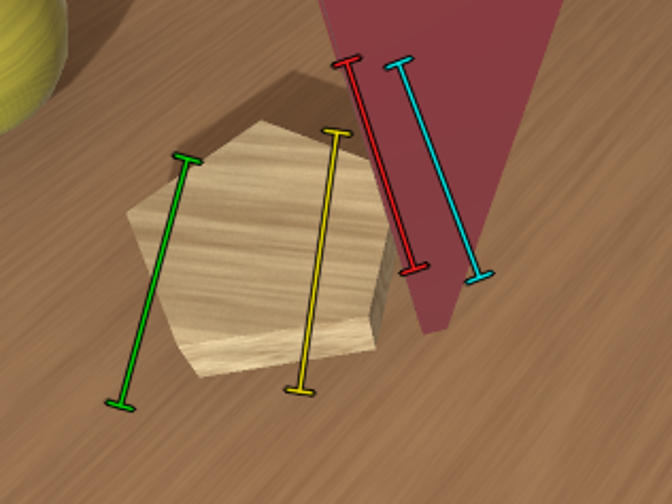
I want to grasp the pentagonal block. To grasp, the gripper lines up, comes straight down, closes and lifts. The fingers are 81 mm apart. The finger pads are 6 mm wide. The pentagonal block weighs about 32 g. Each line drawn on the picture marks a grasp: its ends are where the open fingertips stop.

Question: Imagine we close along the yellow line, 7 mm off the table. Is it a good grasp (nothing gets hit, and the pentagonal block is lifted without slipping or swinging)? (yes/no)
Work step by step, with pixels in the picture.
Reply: Open fingertips: [299, 391] and [337, 132]
Way in: clear.
The fingers overlap it by 9 mm from their tips.
Width at the pads: 57 mm
Once gripped, the pads press on it about 20° from head-on.
Weight: about 32 g
Center of mass: [274, 246], 12 mm horizontally from the middle of where it's gripped
The pads can hold that.
Answer: yes
